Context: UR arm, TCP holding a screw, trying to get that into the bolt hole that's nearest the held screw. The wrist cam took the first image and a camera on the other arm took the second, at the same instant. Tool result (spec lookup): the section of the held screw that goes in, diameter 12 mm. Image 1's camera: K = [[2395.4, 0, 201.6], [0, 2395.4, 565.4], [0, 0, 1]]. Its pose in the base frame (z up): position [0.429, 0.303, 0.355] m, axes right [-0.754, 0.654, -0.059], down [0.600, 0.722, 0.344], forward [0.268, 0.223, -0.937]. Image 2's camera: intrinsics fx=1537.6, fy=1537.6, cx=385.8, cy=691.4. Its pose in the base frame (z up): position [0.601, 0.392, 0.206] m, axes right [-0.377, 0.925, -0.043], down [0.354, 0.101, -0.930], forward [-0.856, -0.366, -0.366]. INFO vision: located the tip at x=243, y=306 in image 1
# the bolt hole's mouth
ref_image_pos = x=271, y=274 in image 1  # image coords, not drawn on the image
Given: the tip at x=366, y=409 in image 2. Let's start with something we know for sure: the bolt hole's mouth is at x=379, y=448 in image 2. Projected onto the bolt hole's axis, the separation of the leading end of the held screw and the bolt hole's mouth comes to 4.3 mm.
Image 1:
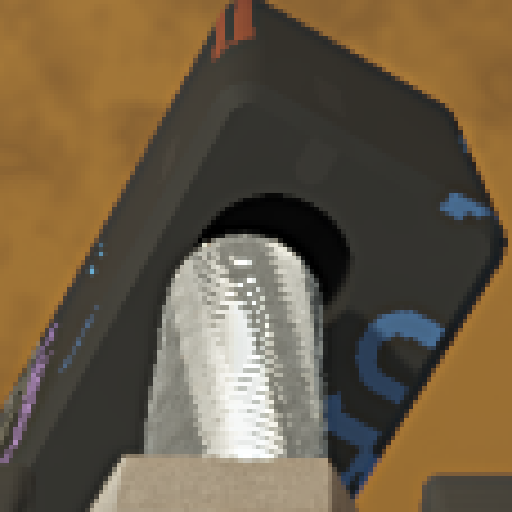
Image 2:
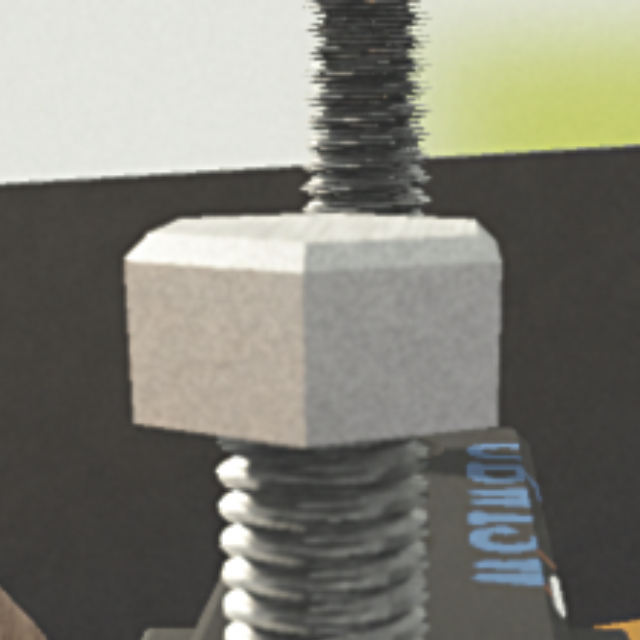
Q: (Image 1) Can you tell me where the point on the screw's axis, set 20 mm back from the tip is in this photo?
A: x=238, y=393

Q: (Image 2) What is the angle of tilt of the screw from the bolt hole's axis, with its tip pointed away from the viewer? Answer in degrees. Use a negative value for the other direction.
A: 2

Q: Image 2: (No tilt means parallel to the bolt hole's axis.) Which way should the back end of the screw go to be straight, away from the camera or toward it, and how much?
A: Away from the camera, 2 degrees.

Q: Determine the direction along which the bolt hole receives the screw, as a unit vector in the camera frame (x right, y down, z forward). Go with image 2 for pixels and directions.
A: [0.00, 0.93, 0.36]

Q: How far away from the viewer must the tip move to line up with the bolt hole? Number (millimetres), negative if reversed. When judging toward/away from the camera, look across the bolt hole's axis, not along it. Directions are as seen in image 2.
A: 2

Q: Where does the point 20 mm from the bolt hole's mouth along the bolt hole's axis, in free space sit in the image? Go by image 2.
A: x=379, y=240

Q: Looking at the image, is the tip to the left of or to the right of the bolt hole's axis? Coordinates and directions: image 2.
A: Left

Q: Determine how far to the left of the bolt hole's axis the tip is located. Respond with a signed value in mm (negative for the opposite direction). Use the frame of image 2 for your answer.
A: 1

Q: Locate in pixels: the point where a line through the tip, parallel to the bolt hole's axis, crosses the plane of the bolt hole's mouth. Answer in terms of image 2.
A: x=366, y=453

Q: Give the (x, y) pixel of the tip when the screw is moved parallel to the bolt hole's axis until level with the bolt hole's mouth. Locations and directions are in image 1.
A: x=243, y=292

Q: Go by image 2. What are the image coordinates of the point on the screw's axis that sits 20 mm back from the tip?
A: x=366, y=195

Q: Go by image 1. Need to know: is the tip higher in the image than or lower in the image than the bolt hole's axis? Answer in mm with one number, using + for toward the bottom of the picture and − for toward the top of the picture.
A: 1
